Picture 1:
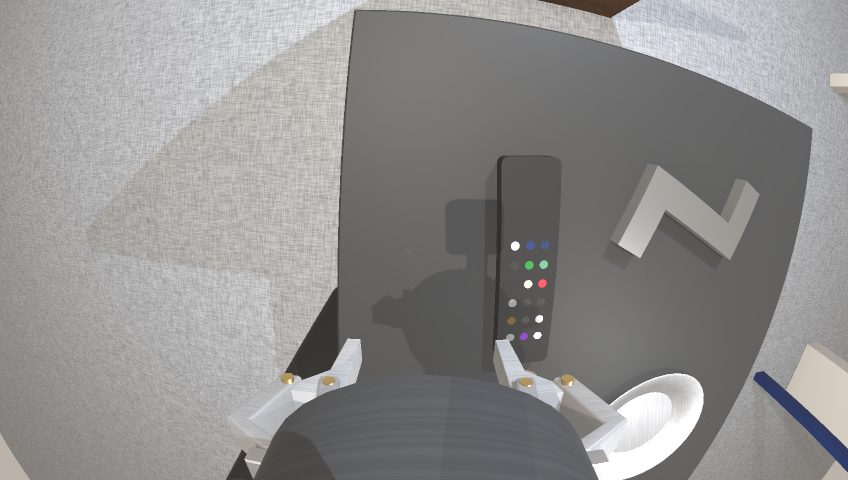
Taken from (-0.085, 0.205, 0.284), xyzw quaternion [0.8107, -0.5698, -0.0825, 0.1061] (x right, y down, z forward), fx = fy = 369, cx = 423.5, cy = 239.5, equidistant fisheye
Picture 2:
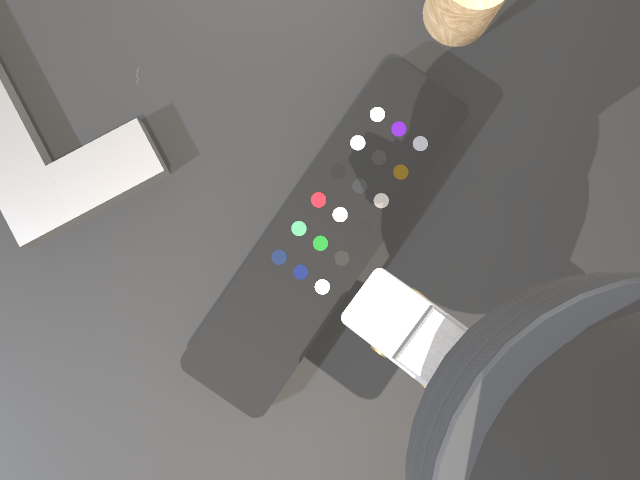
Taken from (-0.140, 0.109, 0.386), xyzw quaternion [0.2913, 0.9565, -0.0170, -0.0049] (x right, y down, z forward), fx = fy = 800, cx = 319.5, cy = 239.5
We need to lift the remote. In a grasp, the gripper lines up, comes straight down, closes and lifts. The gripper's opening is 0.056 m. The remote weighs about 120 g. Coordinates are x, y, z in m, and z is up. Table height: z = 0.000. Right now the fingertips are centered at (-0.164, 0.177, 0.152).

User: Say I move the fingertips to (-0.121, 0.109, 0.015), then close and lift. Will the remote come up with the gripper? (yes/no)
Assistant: yes

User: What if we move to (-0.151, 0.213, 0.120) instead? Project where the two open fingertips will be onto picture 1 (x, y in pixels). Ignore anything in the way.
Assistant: (309, 268) and (424, 270)

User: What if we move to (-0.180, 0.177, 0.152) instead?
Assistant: (352, 377) and (479, 379)

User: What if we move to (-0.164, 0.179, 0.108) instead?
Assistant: (371, 304) and (477, 305)

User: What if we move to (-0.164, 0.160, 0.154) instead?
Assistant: (399, 365) and (529, 362)

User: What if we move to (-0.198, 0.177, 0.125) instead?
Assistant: (353, 370) and (459, 373)

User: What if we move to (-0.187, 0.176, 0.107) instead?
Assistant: (364, 339) and (465, 340)

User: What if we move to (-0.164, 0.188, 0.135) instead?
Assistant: (344, 322) and (465, 324)

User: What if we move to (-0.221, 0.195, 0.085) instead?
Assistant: (328, 353) and (414, 357)
